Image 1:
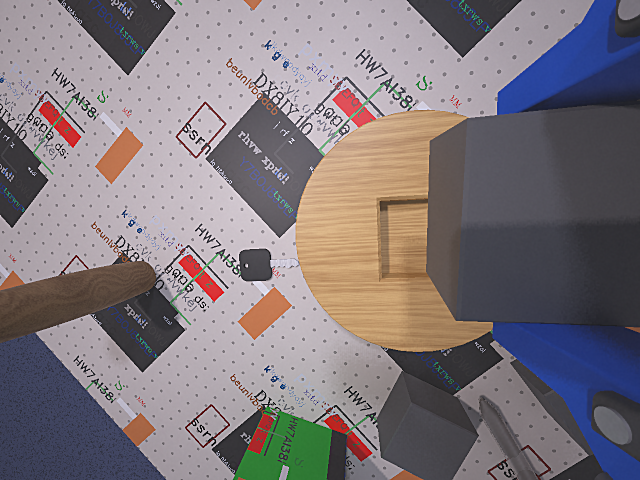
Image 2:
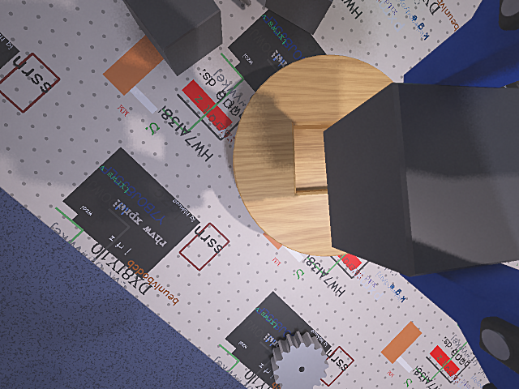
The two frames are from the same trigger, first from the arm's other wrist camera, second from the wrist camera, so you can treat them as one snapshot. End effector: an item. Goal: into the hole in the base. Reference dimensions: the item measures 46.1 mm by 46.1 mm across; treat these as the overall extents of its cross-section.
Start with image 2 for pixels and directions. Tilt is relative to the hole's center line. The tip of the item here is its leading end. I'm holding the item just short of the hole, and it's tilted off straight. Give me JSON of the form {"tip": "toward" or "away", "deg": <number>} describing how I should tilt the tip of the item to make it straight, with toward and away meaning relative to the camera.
{"tip": "away", "deg": 3.2}
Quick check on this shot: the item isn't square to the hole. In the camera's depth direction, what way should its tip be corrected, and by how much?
Away from the camera, 3.2°
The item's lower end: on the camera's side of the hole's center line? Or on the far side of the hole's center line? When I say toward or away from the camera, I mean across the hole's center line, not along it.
camera's side
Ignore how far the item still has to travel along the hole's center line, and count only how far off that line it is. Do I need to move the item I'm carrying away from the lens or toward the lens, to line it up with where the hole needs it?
I need to move it away from the lens.
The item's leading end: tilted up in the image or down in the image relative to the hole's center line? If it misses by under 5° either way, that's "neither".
down
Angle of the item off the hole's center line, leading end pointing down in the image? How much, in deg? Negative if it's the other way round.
7.7
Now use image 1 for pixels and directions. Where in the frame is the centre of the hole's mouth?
(422, 238)
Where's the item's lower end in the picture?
(499, 206)
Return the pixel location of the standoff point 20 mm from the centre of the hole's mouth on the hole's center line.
(432, 242)
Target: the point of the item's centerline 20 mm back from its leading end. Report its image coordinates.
(535, 214)
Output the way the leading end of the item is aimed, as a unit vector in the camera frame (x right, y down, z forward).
[0.18, -0.23, 0.96]
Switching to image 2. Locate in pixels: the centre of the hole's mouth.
(327, 157)
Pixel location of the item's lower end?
(376, 186)
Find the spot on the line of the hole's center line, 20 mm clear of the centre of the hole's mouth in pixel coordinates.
(342, 155)
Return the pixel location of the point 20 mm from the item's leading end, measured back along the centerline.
(421, 180)
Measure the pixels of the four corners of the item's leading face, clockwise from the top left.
(324, 134), (416, 133), (425, 234), (332, 244)
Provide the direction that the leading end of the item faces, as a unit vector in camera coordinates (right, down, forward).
[-0.18, 0.05, 0.98]
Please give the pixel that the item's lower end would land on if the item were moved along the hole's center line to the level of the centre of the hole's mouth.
(315, 181)
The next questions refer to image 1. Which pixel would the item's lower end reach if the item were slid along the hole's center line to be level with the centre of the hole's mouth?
(438, 210)
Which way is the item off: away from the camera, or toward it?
away
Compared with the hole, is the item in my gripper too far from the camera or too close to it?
It's too far from the camera.
